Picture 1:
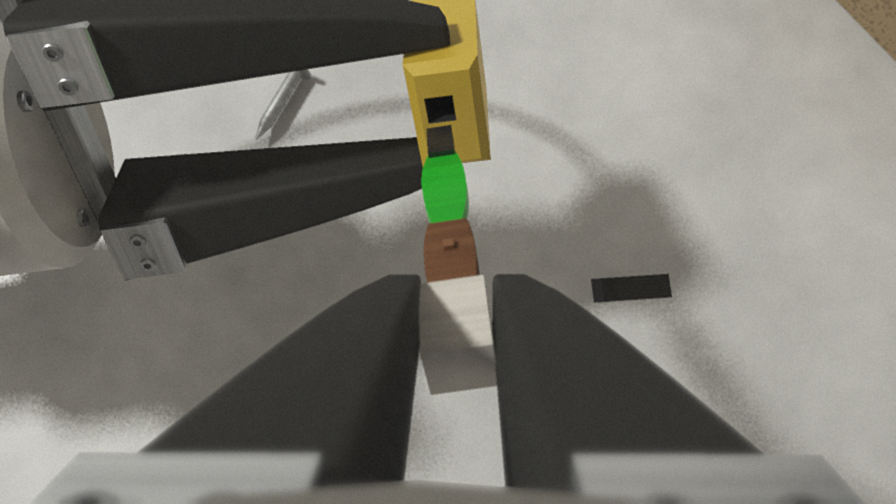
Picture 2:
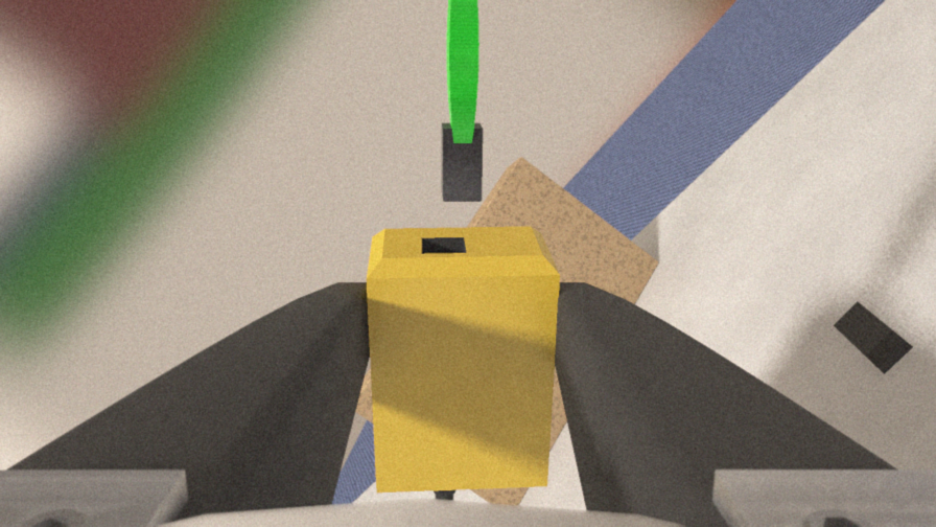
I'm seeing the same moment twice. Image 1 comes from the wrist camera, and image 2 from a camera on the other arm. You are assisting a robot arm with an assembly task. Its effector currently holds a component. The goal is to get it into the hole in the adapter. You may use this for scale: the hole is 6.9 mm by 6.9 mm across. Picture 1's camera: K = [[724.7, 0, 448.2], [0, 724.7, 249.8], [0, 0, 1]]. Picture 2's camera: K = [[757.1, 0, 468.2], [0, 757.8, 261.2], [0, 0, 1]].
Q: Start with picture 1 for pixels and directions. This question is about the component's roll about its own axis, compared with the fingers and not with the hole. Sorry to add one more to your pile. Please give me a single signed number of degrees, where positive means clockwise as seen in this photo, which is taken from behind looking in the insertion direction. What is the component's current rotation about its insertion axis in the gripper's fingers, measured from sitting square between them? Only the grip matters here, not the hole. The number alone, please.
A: -8
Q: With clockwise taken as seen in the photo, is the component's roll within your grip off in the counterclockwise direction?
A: Yes
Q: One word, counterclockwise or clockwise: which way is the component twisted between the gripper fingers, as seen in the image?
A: counterclockwise
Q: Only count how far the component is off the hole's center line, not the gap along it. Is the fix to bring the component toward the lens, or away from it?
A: Toward the lens, 3 mm.
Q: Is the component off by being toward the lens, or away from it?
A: Away from the lens, 3 mm.
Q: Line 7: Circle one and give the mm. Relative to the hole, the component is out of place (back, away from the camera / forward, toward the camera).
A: Back, away from the camera, 3 mm
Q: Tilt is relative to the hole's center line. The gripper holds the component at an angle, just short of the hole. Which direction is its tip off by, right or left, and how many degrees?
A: Left, 4 degrees
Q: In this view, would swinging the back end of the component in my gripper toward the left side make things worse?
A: No
